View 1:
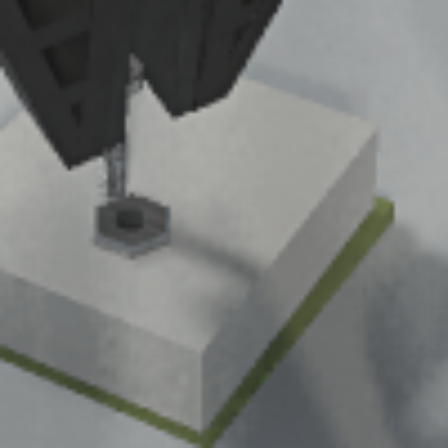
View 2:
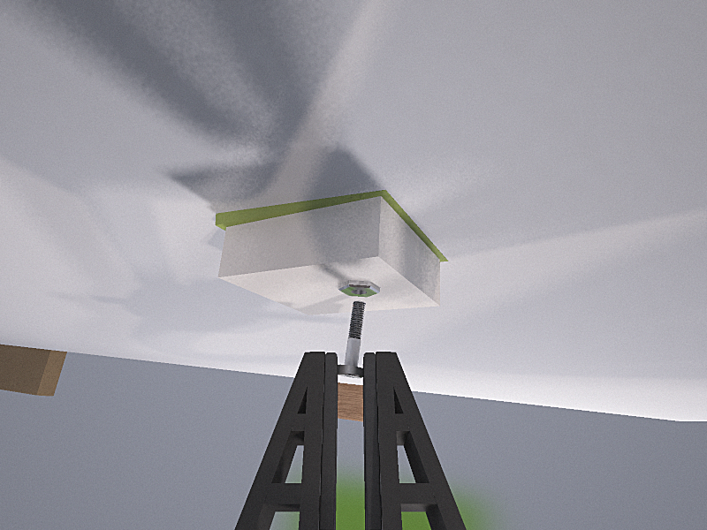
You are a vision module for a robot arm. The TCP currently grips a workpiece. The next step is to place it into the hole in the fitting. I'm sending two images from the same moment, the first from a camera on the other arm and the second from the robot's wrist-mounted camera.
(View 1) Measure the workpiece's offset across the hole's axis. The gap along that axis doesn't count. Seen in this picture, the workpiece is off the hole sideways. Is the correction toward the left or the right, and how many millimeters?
Toward the right, 2 mm

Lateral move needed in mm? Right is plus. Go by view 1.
2 mm

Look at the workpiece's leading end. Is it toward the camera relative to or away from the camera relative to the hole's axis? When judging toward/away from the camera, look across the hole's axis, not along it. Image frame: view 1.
Away

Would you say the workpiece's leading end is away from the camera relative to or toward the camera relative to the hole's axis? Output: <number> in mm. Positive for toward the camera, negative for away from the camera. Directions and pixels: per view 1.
-3

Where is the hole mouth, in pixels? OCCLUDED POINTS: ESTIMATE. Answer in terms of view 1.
(131, 219)

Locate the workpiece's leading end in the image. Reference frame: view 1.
(112, 192)

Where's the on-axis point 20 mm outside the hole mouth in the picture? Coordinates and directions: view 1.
(123, 68)

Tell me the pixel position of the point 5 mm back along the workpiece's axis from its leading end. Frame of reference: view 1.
(113, 154)

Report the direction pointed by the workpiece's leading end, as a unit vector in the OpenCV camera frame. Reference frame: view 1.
[-0.01, 0.72, 0.69]

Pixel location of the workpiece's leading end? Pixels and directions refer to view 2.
(359, 302)

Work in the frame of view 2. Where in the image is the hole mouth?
(358, 292)

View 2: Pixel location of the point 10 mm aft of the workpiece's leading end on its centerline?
(353, 347)

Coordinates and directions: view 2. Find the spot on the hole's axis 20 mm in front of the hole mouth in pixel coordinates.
(353, 387)

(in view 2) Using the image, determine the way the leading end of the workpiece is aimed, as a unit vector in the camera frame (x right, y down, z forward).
[0.14, -0.94, 0.31]

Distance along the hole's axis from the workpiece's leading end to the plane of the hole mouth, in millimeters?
1 mm

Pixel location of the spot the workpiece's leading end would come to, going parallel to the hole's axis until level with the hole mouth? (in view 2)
(359, 296)

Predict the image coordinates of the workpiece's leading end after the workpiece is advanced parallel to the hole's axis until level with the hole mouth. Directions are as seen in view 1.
(112, 202)
